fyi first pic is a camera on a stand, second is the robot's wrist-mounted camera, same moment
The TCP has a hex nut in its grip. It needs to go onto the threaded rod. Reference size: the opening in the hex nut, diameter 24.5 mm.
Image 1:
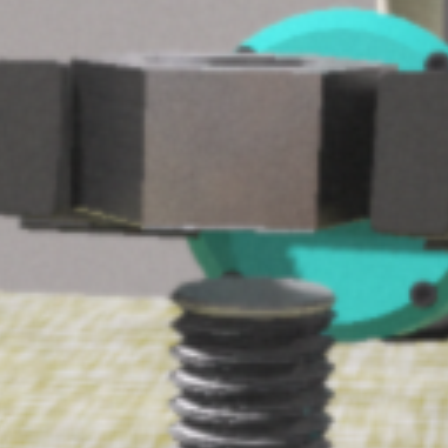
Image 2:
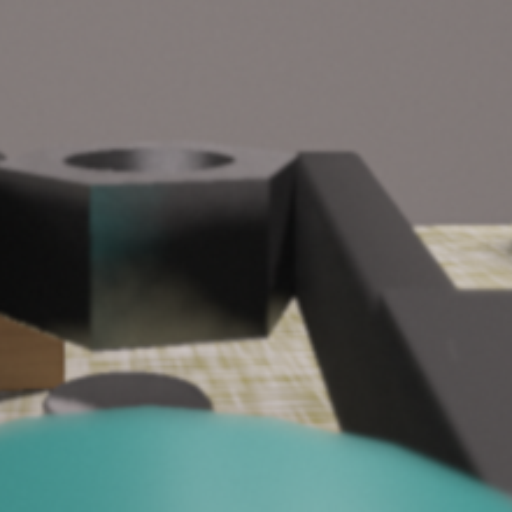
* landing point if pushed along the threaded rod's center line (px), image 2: (149, 386)
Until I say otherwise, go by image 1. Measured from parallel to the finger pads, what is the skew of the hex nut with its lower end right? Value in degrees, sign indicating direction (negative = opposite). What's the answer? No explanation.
0
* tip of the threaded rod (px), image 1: (254, 290)
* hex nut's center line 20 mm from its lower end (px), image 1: (233, 64)
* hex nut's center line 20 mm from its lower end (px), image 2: (148, 162)
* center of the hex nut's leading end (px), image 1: (228, 211)
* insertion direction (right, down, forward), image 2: [0.00, 1.00, 0.01]
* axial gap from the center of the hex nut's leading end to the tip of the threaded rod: 11.7 mm
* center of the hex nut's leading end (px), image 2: (149, 303)
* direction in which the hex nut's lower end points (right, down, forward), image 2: [0.00, 1.00, 0.03]
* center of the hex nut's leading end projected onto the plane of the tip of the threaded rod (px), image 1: (226, 294)
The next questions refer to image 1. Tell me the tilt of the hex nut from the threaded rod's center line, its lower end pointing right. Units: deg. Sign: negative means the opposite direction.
0
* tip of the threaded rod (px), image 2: (126, 397)
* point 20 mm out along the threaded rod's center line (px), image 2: (126, 251)
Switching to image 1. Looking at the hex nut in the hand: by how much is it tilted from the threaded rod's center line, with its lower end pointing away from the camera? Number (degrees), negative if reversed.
-1
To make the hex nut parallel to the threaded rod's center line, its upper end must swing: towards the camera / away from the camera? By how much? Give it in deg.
towards, 1°
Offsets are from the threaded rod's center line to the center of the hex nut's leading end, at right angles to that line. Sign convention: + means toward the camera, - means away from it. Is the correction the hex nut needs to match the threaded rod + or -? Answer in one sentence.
The correction is -.
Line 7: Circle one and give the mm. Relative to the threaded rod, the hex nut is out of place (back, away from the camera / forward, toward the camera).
Forward, toward the camera, 3.8 mm
